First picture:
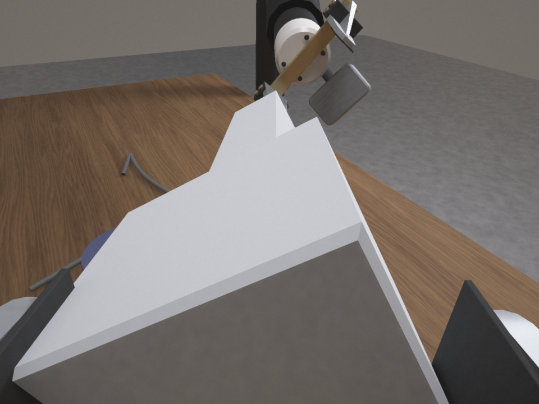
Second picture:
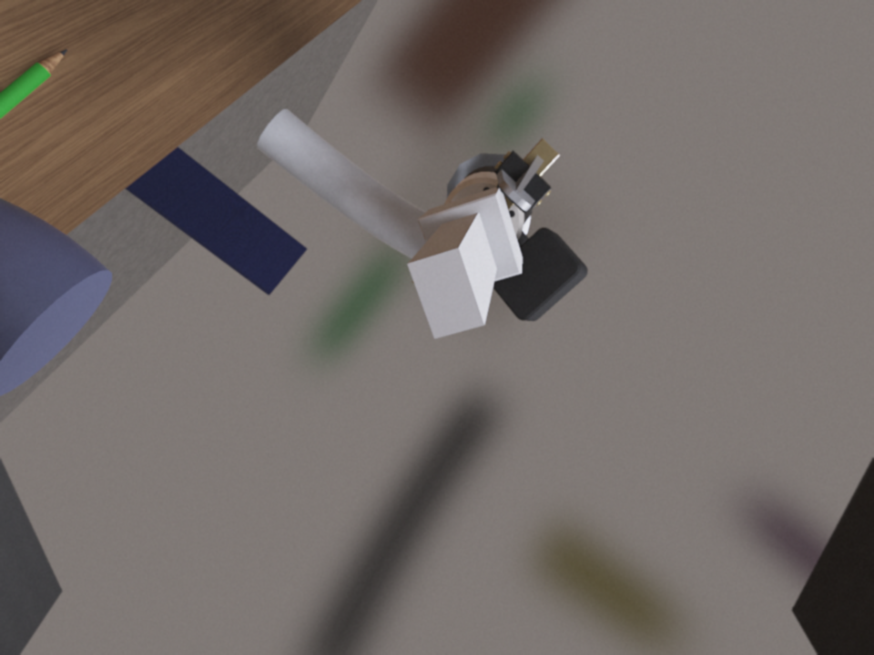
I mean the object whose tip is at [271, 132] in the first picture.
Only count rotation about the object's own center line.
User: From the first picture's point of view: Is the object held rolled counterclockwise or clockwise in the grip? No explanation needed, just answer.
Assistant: counterclockwise

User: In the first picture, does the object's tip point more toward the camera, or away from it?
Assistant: away

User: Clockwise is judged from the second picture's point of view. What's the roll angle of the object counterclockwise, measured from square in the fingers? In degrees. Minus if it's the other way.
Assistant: -30

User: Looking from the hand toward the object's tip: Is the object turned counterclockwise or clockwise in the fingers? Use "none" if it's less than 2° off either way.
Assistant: counterclockwise

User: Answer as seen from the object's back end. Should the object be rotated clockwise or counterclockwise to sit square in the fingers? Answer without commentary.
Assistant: clockwise
